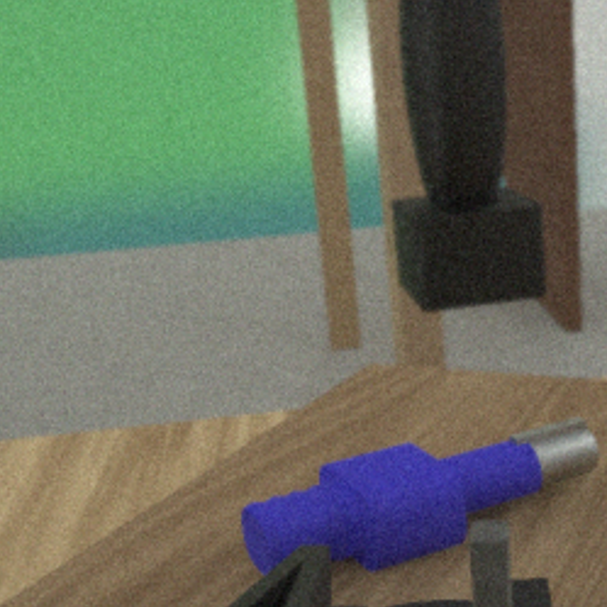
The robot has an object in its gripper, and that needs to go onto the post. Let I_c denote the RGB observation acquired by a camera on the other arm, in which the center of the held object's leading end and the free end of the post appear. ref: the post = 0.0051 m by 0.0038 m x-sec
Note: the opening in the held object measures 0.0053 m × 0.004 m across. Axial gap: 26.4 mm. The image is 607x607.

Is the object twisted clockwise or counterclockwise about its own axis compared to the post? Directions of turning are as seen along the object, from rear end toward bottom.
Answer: Counterclockwise
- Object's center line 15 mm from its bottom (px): (457, 126)
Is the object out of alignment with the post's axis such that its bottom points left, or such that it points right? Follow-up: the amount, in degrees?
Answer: 1° right
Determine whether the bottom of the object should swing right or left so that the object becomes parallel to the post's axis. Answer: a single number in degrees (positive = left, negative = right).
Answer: +1
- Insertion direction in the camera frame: [0.06, 0.95, 0.30]
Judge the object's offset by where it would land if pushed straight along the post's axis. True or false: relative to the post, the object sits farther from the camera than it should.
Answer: False
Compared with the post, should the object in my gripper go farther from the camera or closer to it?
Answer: It should go farther from the camera.
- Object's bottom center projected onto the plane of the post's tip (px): (485, 546)
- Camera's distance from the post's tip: 11.3 cm
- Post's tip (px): (488, 531)
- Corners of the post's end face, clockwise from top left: (473, 520), (508, 520), (505, 542), (468, 542)
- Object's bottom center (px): (469, 290)
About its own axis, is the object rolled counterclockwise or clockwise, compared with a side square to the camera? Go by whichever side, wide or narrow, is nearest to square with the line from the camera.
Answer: Counterclockwise
